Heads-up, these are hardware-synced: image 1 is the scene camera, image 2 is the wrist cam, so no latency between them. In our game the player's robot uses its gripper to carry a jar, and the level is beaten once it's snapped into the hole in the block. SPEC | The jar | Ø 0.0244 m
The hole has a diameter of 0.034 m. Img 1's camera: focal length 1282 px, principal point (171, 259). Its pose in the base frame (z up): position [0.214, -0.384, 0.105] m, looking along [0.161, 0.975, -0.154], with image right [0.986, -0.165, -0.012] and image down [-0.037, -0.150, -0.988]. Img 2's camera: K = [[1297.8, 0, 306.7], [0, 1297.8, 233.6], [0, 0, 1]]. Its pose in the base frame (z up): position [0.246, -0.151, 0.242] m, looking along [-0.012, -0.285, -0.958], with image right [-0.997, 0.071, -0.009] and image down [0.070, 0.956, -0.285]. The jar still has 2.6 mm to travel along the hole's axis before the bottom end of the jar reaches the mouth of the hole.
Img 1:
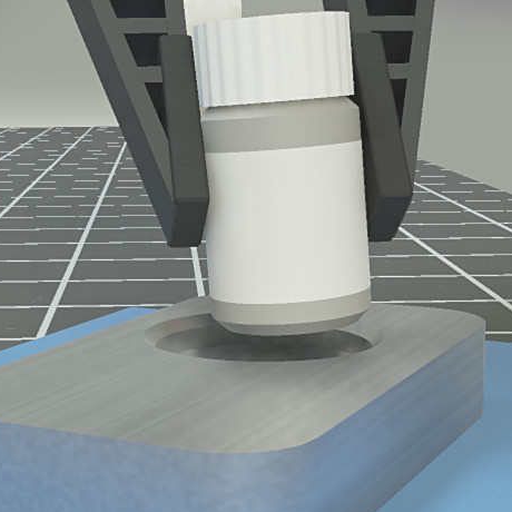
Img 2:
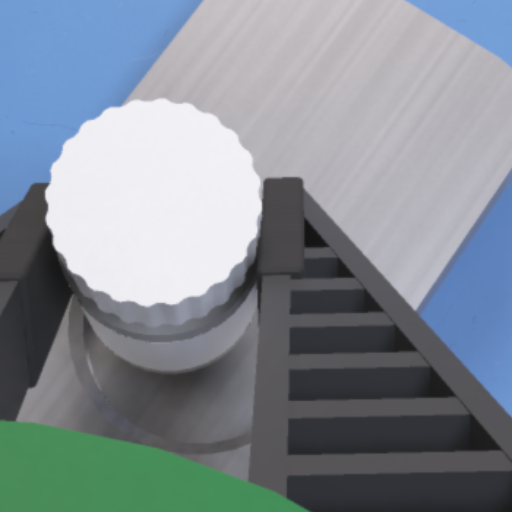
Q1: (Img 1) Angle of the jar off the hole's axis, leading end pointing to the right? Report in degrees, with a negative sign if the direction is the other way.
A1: 4
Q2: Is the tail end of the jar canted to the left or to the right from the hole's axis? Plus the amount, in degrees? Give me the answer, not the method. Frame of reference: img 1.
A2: 4° left
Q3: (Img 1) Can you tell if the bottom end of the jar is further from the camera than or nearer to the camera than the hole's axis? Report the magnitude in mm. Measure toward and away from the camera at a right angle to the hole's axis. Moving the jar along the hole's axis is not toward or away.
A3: 3.3 mm nearer
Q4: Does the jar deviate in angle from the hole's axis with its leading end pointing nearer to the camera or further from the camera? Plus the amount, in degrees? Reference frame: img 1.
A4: 1° nearer
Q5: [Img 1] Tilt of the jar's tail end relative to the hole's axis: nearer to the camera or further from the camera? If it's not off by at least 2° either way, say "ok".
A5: ok
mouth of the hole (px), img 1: (263, 333)
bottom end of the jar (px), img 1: (292, 322)
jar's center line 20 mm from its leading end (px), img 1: (282, 192)
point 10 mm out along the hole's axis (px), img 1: (263, 270)
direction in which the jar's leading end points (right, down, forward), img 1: [0.08, 0.99, 0.13]
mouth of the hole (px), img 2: (200, 321)
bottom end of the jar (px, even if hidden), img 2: (172, 290)
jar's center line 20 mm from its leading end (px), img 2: (165, 256)
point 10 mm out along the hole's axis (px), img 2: (193, 305)
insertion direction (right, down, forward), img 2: [0.01, 0.29, 0.96]
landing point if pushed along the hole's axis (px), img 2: (173, 294)
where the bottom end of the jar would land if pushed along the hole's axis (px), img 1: (292, 338)
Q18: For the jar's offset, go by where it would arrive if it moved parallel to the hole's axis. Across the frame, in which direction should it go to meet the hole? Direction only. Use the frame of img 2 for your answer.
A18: right
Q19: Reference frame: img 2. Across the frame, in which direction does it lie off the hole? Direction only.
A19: left
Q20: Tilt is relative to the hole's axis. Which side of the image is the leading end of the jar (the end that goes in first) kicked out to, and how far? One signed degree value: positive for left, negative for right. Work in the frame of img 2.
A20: 4°
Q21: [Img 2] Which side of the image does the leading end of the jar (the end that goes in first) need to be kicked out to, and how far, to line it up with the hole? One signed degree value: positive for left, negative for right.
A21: -4°
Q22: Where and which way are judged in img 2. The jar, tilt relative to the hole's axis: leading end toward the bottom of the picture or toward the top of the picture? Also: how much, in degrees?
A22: 2° up
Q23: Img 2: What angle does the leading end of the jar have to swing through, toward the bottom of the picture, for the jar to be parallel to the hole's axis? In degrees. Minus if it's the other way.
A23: 2
